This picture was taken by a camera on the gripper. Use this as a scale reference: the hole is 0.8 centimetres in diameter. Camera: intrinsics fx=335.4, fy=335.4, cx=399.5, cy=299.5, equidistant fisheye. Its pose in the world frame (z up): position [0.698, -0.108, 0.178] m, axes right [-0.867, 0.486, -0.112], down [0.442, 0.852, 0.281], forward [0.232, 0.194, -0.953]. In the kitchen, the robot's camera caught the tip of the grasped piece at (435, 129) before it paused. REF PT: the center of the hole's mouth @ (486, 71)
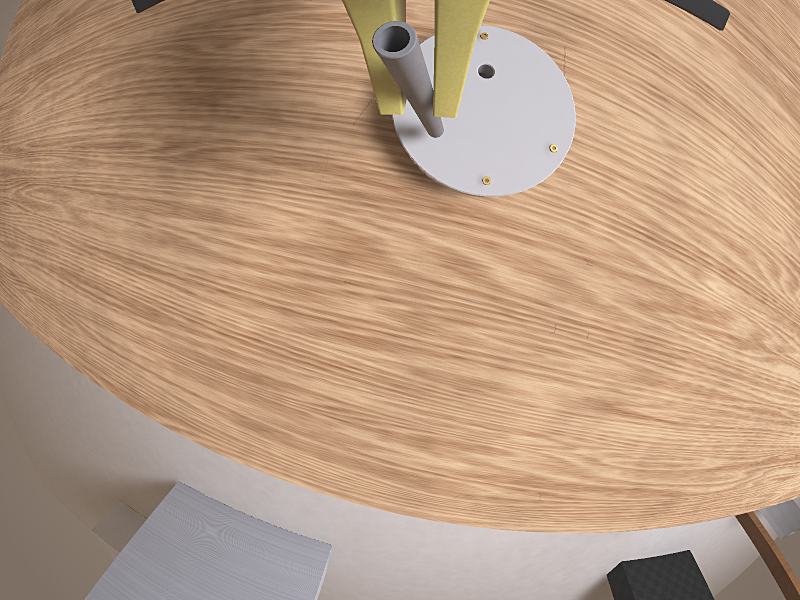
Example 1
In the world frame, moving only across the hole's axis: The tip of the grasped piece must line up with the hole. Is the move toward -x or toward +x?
-x
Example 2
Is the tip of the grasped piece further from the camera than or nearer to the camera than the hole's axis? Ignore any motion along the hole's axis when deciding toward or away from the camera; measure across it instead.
nearer
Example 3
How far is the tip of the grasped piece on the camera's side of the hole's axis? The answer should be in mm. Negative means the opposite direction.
+38.9
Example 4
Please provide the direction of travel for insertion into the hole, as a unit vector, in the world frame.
[0.00, 0.00, -1.00]
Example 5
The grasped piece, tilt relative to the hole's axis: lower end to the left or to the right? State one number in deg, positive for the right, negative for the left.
+3
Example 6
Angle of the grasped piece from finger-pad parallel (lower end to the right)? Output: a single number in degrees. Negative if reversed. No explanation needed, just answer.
+3
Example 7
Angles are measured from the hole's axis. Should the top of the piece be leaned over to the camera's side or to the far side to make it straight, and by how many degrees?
To the far side, 4 degrees.
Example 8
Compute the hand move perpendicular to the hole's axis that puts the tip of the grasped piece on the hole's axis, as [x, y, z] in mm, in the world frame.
[-38.5, -17.8, 0.0]
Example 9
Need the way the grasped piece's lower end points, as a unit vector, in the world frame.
[-0.08, -0.02, -1.00]
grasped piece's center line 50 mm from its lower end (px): (424, 104)
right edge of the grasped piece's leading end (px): (443, 131)
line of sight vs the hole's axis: 24°
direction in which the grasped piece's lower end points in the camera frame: [0.17, -0.33, 0.93]
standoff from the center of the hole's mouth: 9.4 mm
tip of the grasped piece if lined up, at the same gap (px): (488, 63)
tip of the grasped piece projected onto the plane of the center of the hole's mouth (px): (435, 134)
